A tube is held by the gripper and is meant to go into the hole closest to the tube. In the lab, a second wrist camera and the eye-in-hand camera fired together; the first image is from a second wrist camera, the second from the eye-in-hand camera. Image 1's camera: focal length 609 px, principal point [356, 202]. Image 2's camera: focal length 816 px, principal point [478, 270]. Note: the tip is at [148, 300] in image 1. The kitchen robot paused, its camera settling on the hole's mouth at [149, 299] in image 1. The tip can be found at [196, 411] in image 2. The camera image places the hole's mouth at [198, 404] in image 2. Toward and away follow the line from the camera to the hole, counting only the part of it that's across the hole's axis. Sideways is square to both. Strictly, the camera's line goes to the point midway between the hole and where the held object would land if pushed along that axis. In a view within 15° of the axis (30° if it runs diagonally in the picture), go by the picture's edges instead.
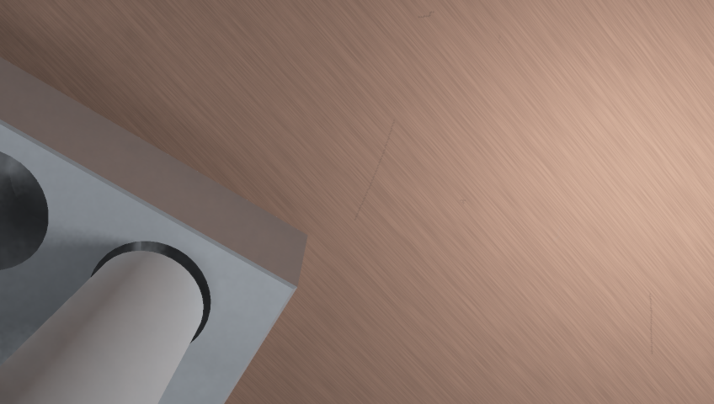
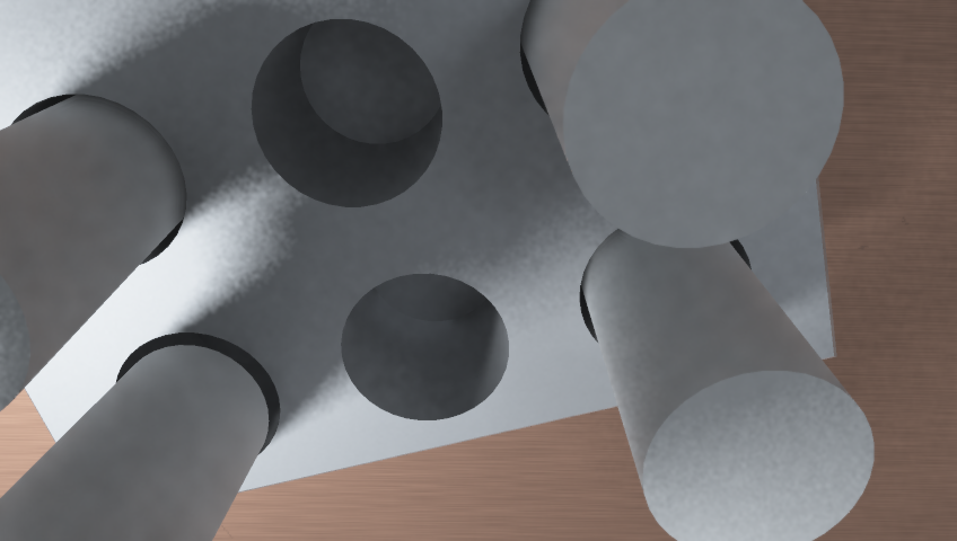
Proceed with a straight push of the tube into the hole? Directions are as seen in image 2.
No. Tilt the tube's tail end 5° to the right and 4° away from the viewer, pivoting on its tip. Then slide it straight in.
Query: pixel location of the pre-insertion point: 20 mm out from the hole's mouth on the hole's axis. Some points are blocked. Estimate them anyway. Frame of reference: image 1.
[113, 343]
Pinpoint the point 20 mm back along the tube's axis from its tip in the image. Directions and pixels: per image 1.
[108, 354]
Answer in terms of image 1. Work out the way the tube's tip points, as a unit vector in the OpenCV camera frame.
[0.02, -0.31, 0.95]
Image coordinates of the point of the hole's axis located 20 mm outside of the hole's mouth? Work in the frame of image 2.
[151, 488]
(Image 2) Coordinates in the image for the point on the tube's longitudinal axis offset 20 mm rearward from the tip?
[141, 484]
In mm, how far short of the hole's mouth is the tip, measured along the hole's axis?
1.2 mm
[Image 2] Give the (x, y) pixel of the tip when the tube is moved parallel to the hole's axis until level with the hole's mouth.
[198, 406]
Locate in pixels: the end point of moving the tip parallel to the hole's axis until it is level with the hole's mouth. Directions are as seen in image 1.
[150, 298]
